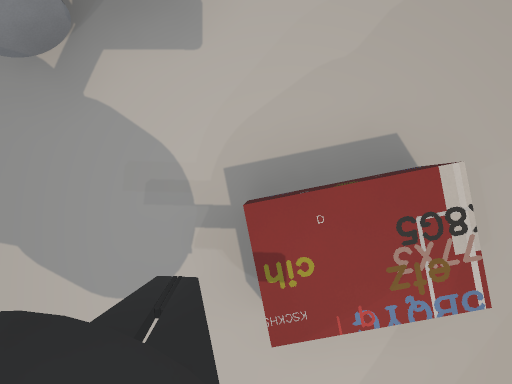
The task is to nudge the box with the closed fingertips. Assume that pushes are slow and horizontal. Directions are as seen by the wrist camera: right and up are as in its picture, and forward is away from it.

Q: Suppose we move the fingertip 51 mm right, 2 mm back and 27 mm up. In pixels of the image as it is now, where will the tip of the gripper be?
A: [297, 218]

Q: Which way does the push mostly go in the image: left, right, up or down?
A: right

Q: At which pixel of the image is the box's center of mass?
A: [353, 246]

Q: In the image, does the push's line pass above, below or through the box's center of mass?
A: Above it

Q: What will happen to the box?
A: It slides, and turns clockwise by about 15° (seen from above).

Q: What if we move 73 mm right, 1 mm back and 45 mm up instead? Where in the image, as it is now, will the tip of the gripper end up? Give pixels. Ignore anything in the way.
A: [349, 174]

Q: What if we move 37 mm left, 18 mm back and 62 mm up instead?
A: [65, 126]
